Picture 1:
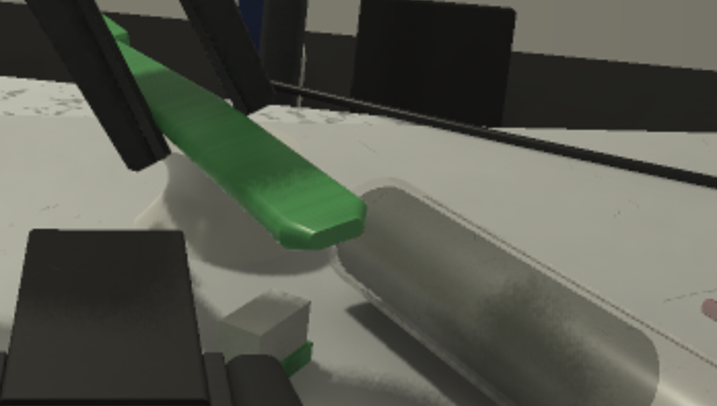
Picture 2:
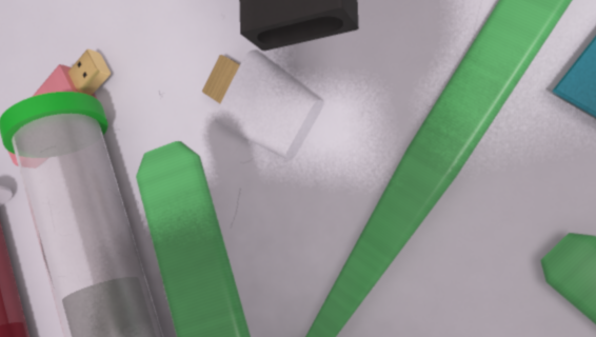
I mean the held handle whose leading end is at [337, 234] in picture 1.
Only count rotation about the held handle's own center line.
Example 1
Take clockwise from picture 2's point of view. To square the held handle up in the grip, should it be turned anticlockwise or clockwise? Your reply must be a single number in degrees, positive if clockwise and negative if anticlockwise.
+17
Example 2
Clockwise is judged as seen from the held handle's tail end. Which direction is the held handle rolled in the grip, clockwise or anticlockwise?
anticlockwise
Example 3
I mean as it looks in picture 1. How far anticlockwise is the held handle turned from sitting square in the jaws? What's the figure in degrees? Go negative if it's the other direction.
-17
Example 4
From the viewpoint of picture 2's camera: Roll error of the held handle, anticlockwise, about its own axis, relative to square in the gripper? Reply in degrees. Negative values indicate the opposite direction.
+17
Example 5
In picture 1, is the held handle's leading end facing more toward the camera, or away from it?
toward
